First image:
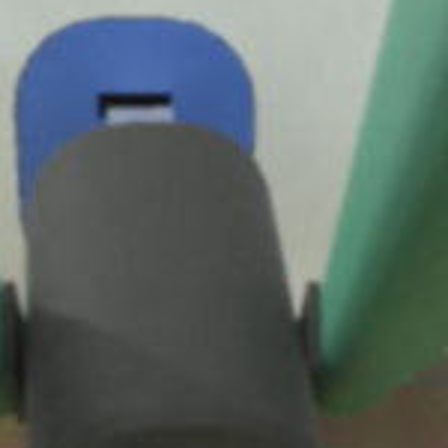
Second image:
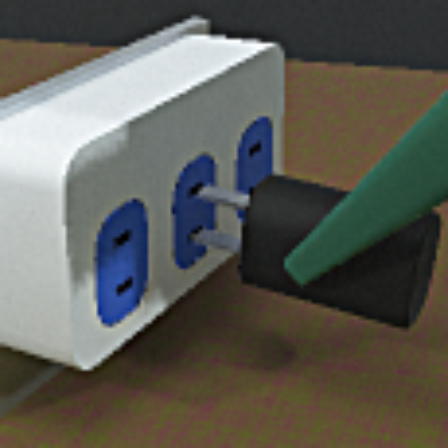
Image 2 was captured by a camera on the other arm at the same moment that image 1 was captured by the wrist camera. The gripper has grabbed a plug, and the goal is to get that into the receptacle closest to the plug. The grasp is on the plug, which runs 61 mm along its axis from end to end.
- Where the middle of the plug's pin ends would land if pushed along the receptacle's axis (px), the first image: (140, 169)
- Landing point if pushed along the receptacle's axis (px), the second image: (196, 212)
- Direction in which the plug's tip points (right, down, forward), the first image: [-0.06, -0.70, 0.71]
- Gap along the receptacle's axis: 0.9 mm
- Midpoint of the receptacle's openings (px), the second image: (195, 212)
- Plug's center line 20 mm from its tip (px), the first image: (150, 279)
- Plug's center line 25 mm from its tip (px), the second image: (287, 236)
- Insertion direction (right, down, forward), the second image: [-0.84, -0.21, 0.49]

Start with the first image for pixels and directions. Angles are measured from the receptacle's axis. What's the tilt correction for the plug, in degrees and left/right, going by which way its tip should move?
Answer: 4° right
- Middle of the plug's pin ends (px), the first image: (139, 172)
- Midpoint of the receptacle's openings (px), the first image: (135, 166)
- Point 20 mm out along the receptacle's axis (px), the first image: (132, 257)
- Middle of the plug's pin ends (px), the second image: (199, 213)

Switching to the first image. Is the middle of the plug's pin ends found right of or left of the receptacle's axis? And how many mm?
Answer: 0.5 mm right

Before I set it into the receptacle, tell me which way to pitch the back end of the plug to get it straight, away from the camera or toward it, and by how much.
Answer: Toward the camera by 5°

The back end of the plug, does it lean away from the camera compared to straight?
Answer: Yes
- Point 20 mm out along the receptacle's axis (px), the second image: (264, 226)
